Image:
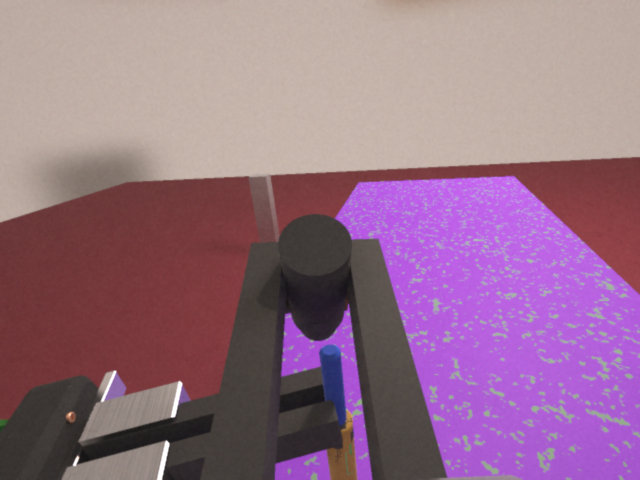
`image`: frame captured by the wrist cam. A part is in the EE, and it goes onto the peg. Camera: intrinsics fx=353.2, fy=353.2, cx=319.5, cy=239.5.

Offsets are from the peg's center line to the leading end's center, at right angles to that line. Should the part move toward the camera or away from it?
toward
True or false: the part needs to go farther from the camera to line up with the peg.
False
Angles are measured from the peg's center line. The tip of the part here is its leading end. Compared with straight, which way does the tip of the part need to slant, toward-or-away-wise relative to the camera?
Toward the camera
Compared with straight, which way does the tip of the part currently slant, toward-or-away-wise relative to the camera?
Away from the camera
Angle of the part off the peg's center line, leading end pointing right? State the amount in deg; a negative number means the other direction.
-2
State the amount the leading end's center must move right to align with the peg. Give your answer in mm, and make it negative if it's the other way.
+3.5
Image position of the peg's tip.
(329, 349)
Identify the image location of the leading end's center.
(318, 322)
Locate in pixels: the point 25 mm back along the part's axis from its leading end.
(317, 297)
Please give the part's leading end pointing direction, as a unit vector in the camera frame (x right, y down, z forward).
[0.01, 0.56, 0.83]
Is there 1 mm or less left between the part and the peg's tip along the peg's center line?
No
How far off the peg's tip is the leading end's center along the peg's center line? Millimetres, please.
12.3 mm
